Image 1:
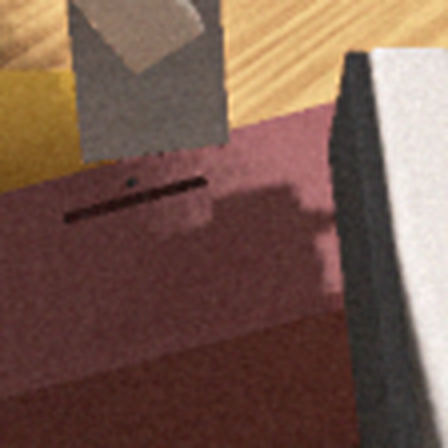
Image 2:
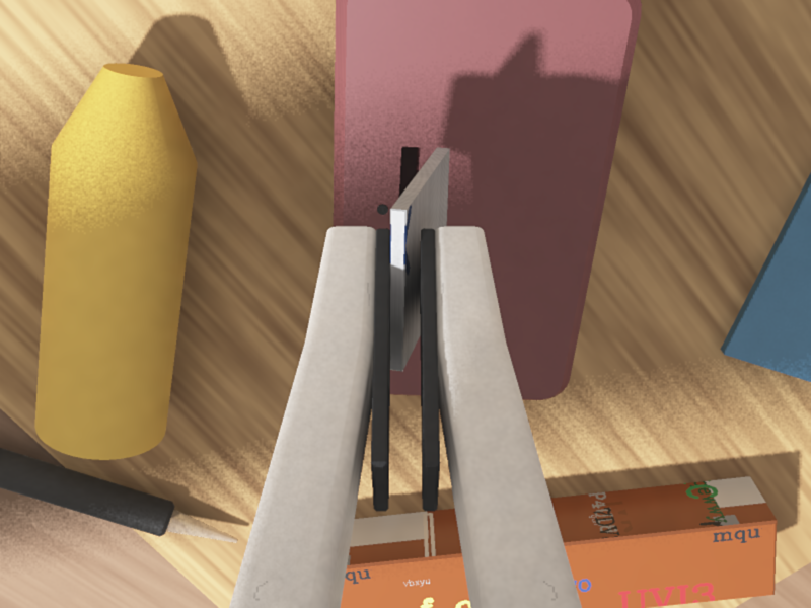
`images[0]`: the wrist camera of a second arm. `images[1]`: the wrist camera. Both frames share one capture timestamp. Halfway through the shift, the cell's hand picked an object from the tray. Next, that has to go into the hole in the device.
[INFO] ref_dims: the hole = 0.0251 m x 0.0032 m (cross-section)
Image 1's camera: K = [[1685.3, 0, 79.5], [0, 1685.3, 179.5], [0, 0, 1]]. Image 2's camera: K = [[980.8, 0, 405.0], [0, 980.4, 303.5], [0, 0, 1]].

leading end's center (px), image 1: (156, 151)
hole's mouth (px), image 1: (135, 199)
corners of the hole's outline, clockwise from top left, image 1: (63, 213), (205, 173), (208, 185), (65, 224)
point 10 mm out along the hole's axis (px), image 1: (120, 155)
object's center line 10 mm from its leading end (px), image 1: (151, 94)
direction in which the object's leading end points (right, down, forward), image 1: [0.10, 0.90, 0.43]
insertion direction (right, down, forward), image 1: [0.27, 0.74, 0.62]
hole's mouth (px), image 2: (407, 209)
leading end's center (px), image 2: (440, 218)
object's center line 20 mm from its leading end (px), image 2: (415, 261)
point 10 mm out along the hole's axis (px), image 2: (407, 239)
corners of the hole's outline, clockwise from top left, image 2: (401, 146), (420, 147), (412, 268), (395, 267)
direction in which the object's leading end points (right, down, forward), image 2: [0.22, -0.40, 0.89]
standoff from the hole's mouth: 12.9 mm
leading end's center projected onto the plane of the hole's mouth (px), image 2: (438, 180)
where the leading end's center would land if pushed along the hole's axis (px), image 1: (174, 209)

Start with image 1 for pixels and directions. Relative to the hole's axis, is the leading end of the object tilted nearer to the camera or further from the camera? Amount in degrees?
13 degrees nearer

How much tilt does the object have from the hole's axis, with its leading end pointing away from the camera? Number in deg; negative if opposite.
-13

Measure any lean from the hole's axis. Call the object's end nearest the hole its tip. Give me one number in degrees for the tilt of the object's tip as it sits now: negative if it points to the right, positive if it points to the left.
+12°

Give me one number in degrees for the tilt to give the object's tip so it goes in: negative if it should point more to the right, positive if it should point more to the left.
-12°

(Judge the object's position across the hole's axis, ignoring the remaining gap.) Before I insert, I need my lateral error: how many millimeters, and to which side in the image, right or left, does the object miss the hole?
5.8 mm, right

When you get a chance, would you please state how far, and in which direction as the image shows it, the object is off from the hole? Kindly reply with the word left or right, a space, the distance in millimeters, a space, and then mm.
right 5.8 mm

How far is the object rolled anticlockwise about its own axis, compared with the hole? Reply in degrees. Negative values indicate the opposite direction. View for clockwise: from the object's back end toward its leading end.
3

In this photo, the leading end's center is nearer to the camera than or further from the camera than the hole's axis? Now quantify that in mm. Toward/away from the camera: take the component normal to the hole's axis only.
5.7 mm nearer

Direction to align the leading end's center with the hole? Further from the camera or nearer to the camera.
further

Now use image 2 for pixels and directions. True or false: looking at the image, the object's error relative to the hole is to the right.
True

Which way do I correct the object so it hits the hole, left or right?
left

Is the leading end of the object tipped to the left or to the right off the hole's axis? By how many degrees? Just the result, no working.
12 degrees right

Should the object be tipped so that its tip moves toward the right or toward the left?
Its tip should move toward the left.
